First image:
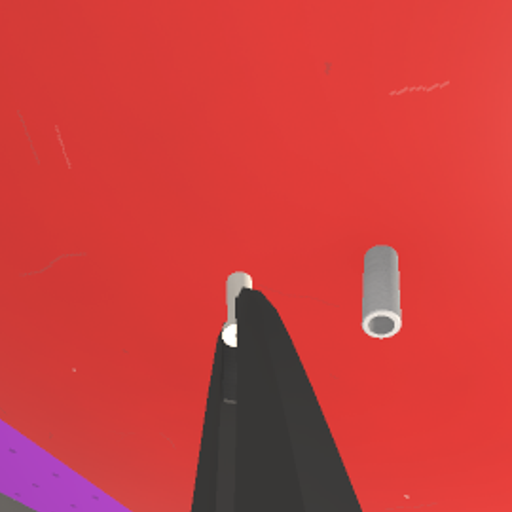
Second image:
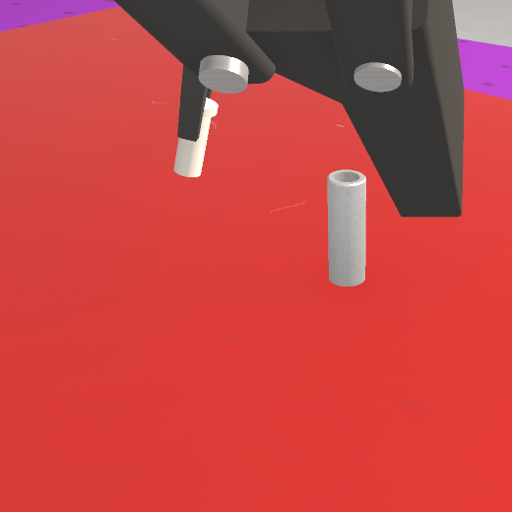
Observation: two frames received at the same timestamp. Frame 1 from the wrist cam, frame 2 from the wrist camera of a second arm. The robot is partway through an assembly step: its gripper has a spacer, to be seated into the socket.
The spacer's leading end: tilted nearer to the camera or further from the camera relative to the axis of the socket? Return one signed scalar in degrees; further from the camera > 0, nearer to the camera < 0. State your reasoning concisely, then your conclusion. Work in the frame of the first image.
Leading end at [239, 281]
10 mm back along its center line: [240, 308]
If it were straight, that would be at [230, 306]
The difference has a component of 2.1 px further from the camera
At about 3.06 px/mm, that's 2.1 / 3.06 = 0.7 mm
Its rear end leans asin(0.7 / 10) = 4° that way, so its leading end points nearer to the camera
Answer: -4
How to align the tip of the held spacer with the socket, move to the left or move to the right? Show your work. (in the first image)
Leading end at [239, 281], socket at [381, 325]
Gap along the axis ≈ 2.5 mm
Pushed straight in, it lands at [241, 275]
Its miss has a component of 145.9 px to the left
Scale that way ≈ 3.77 px/mm
Offset = 145.9 / 3.77 = 38.7 mm
Answer: right
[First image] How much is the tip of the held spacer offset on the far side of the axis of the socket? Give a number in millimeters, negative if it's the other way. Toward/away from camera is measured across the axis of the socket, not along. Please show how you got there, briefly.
The first image: leading end at [239, 281], socket at [381, 325]
The second image: leading end at [187, 171], socket at [346, 176]
Let g be the gap along the axis, d the offset away from the first image's camera, and s the offset to the right in the first image
s ≈ -38.7 mm
In the first image it looks -12.0 mm out along the axis: 0.67 g + 0.72 d + 0.16 s = -12.0
In the second image it looks 0.7 mm out along the axis: 0.91 g - 0.38 d + 0.14 s = 0.7
Solving: g = 2.4 mm, d = -10.3 mm
Answer: -10.3
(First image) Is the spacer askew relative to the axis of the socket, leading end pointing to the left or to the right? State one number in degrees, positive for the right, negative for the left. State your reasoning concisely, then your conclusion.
Leading end at [239, 281]
10 mm back along its center line: [240, 308]
If it were straight, that would be at [230, 306]
The difference has a component of 9.2 px to the right
At about 4.01 px/mm, that's 9.2 / 4.01 = 2.3 mm
Its rear end leans asin(2.3 / 10) = 13° that way, so its leading end points to the left
Answer: -13
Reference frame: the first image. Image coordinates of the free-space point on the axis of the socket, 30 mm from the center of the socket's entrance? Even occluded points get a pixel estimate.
[381, 414]
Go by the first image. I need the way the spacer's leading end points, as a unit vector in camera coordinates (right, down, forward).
[-0.03, -0.76, 0.65]
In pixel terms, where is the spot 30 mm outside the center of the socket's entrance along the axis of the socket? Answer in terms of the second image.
[346, 66]
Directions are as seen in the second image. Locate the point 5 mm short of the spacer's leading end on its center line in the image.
[190, 153]
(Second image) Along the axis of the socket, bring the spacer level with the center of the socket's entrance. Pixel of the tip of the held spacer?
[188, 180]
